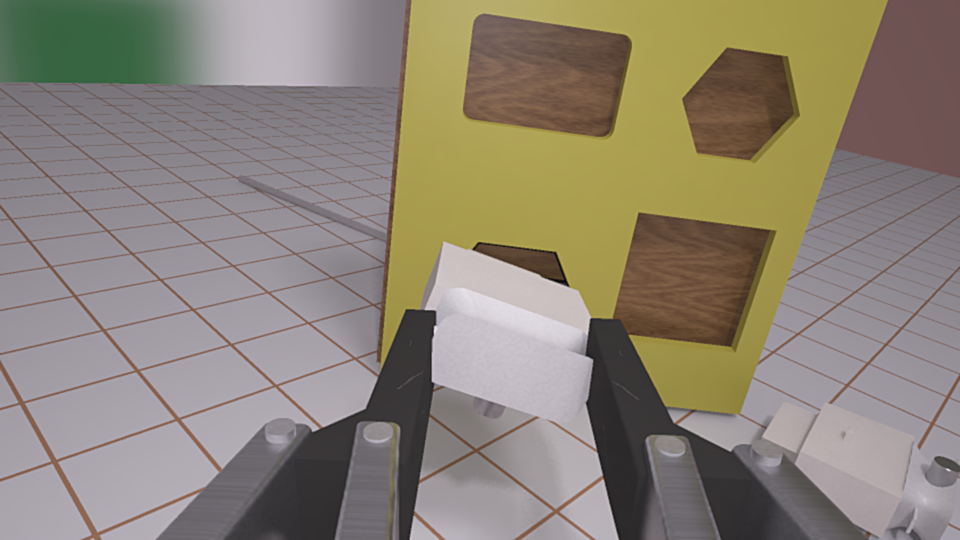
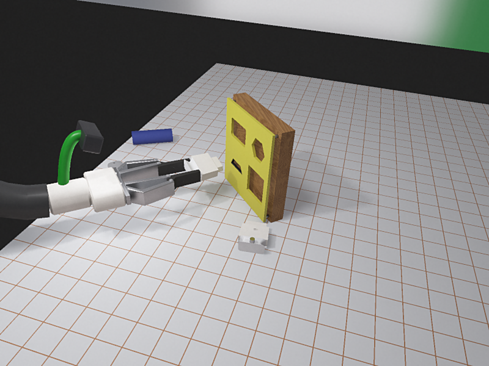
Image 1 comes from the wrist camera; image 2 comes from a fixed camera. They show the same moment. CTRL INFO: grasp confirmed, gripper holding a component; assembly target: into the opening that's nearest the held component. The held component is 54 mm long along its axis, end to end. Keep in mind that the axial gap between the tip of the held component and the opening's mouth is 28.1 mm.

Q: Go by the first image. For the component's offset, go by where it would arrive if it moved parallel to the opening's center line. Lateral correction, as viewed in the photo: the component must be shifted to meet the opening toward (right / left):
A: Right
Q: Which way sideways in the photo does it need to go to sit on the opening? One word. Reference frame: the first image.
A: right
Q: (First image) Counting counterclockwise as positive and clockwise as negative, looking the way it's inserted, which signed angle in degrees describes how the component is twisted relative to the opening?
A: -14°
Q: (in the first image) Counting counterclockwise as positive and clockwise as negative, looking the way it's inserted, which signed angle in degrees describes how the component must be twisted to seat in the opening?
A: 14°
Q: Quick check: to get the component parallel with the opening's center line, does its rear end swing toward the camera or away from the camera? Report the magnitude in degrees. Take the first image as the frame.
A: toward, 1 degree
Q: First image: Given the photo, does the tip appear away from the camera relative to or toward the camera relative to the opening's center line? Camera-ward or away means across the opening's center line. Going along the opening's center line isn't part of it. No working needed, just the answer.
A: toward
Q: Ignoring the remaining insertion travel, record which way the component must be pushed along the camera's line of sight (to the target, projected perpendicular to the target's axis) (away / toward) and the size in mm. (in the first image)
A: Away, 9.8 mm
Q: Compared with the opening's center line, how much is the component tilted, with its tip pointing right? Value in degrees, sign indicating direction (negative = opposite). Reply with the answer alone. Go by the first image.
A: -1
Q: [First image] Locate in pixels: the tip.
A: [499, 271]
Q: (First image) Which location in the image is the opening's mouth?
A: [514, 264]
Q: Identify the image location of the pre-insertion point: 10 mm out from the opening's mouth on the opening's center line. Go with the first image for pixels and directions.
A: [516, 275]
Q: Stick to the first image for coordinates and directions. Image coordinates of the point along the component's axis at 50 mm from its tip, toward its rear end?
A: [510, 361]
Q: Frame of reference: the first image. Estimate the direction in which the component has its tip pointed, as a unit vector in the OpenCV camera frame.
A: [-0.03, -0.41, 0.91]
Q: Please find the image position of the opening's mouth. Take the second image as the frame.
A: [236, 165]
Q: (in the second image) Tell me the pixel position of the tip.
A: [219, 162]
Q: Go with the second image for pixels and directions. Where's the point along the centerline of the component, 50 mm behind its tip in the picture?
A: [190, 170]
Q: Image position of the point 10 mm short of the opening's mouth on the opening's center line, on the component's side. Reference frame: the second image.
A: [231, 166]
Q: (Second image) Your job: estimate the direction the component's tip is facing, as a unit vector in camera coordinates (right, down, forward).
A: [0.87, -0.25, 0.43]
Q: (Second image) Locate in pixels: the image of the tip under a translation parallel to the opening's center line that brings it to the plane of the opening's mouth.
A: [234, 159]
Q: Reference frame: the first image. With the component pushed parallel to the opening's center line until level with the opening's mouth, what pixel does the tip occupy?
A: [497, 238]
